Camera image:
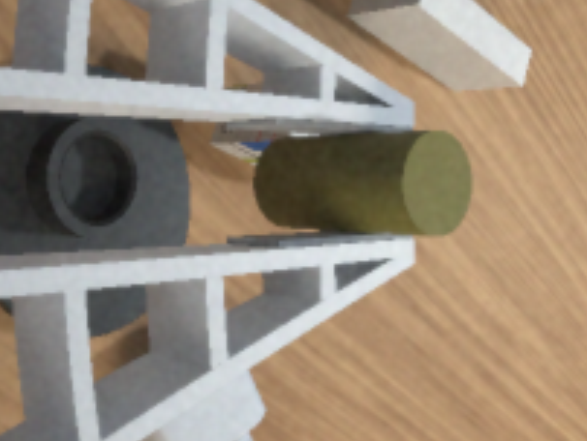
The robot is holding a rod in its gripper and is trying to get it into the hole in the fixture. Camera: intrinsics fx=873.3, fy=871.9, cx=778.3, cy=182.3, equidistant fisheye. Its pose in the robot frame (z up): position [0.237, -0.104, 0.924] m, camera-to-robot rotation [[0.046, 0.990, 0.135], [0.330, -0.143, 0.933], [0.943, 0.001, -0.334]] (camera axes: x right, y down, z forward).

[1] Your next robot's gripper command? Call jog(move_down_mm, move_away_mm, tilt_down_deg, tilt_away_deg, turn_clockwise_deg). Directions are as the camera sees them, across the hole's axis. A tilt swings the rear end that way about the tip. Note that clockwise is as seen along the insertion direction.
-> jog(-1.1, -0.2, 0, 0, 0)
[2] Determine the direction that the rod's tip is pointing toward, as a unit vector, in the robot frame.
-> [0.00, 0.00, -1.00]
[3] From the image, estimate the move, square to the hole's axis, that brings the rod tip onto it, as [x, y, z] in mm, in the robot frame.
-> [-1.1, 0.0, 0.0]
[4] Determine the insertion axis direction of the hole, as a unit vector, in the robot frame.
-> [0.00, 0.00, -1.00]
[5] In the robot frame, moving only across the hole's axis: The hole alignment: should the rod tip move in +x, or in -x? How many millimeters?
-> 1 mm -x
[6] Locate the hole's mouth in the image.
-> [98, 178]
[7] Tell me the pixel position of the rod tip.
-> [288, 182]
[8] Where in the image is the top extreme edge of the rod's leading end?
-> [288, 136]
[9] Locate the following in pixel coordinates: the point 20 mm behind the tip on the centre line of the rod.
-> [353, 182]
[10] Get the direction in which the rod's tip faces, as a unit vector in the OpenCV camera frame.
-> [-0.94, 0.00, 0.33]
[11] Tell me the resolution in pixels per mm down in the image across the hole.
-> 3.8
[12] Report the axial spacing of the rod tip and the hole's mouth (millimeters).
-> 89
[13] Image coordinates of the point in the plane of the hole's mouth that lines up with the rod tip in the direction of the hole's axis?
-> [99, 182]
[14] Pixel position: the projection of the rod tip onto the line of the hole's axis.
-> [287, 176]
